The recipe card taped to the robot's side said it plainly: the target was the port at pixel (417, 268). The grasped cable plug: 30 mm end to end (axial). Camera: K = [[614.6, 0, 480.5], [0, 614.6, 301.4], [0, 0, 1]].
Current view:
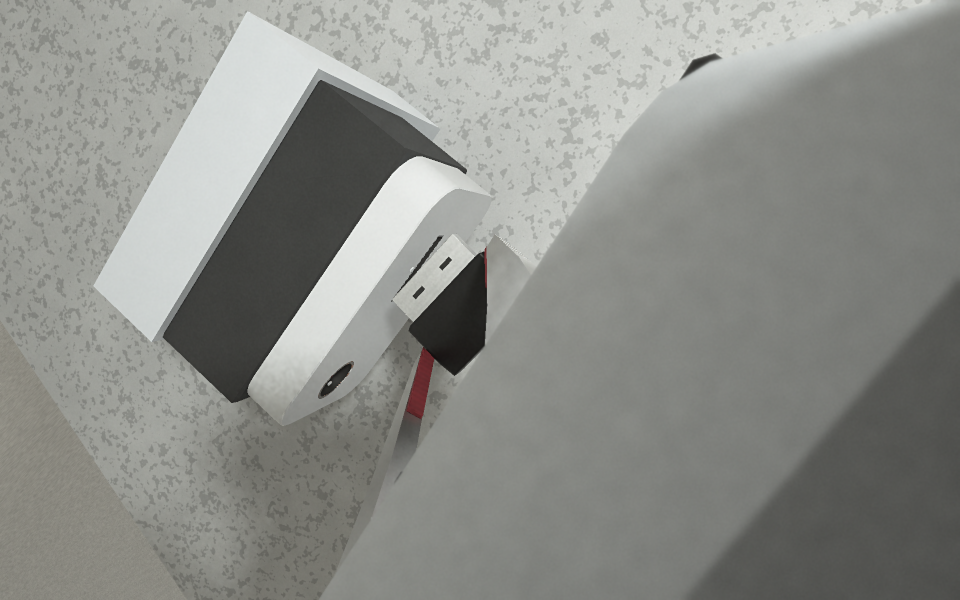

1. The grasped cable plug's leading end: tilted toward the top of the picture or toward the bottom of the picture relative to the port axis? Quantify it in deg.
Up, 5.9°
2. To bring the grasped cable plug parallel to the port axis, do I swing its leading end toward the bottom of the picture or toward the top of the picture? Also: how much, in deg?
Down, 5.9°
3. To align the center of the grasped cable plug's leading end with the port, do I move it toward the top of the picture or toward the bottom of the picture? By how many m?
Down, 0.0018 m
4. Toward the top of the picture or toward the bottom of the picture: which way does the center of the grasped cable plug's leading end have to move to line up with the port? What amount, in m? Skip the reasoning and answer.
Down, 0.0018 m
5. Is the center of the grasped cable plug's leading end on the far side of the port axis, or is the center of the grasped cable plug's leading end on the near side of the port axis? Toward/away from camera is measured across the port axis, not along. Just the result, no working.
Near side
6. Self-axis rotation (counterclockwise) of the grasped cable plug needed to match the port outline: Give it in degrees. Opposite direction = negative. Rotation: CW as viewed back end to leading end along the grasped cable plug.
0.0
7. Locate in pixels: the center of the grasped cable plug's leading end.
(423, 266)
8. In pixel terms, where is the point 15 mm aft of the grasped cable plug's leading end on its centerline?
(457, 302)
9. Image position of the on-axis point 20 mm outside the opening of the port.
(460, 305)
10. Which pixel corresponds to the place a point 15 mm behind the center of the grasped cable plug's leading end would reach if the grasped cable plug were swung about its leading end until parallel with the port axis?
(461, 298)
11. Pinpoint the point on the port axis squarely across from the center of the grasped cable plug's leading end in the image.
(435, 284)
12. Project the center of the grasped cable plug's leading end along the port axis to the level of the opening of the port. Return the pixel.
(403, 249)
